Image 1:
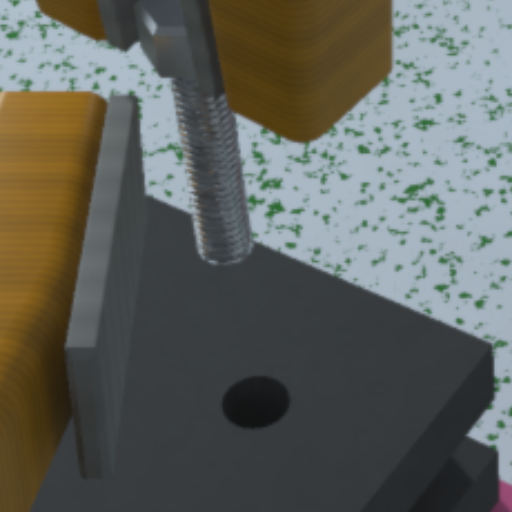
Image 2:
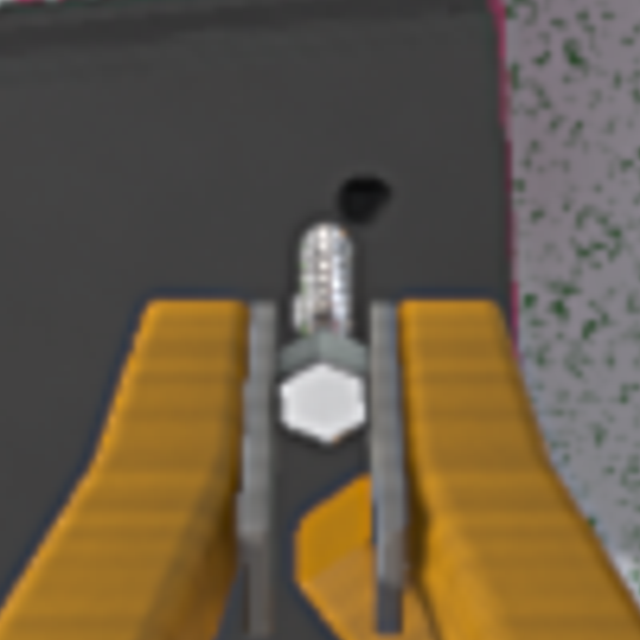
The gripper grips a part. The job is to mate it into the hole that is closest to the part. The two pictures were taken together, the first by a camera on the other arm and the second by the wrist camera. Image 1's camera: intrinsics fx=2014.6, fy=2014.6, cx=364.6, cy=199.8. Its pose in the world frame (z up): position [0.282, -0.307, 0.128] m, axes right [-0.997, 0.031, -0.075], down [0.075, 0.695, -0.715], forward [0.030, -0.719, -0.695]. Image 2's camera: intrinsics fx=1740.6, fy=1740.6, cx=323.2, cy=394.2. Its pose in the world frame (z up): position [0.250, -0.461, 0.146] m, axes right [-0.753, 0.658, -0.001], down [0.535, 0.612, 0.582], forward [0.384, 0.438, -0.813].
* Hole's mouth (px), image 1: (256, 402)
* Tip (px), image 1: (225, 247)
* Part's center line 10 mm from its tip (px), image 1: (209, 140)
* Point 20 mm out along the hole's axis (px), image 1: (222, 207)
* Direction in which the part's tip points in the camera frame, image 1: [0.06, 0.74, 0.67]
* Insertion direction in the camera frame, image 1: [0.08, 0.72, 0.69]
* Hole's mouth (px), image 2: (365, 201)
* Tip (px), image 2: (326, 247)
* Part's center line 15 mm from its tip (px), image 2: (324, 349)
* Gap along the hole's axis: 12.1 mm
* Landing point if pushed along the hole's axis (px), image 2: (326, 174)
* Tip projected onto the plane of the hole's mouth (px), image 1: (245, 360)
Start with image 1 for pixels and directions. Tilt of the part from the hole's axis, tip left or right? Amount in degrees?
1° left
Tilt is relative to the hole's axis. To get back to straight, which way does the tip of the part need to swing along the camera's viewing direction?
Away from the camera
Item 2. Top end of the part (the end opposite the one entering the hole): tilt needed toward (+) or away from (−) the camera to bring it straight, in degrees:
2°
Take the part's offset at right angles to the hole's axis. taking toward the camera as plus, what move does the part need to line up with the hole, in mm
+4.2 mm
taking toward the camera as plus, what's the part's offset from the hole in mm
-4.2 mm
